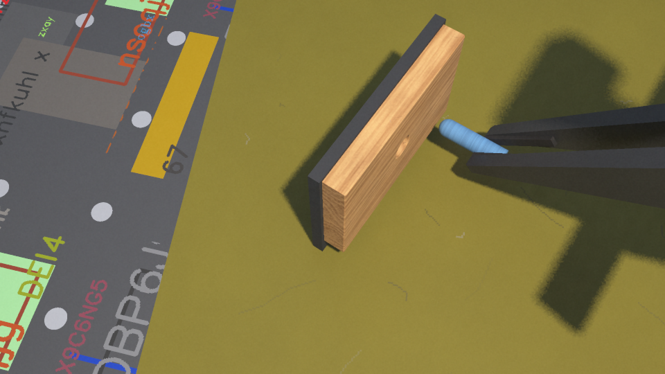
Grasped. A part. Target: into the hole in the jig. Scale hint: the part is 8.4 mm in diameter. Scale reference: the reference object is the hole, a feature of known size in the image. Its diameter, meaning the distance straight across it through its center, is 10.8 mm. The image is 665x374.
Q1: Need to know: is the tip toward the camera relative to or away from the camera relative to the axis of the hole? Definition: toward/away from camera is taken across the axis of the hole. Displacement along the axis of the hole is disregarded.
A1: away
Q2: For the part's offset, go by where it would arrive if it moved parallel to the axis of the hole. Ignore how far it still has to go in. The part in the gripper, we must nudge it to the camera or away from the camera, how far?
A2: To the camera, 29.7 mm.
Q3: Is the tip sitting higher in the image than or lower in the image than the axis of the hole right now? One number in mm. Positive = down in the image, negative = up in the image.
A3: -16.5
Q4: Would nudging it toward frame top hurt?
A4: Yes
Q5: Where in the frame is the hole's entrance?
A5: (402,146)
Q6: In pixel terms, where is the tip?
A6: (440,123)
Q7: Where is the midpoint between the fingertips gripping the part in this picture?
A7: (480,148)
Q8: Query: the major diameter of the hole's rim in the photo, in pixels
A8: 26 px
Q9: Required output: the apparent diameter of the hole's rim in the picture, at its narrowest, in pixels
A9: 5 px
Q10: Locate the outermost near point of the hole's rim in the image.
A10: (400,145)
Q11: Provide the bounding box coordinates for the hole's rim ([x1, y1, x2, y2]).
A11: [395, 135, 409, 158]
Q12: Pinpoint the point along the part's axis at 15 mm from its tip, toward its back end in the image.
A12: (469,139)
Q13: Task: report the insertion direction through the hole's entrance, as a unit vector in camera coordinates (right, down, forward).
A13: [-0.83, -0.50, 0.26]
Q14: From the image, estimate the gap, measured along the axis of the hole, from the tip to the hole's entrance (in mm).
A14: 3.7 mm
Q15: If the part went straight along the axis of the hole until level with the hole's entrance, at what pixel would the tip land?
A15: (433,119)
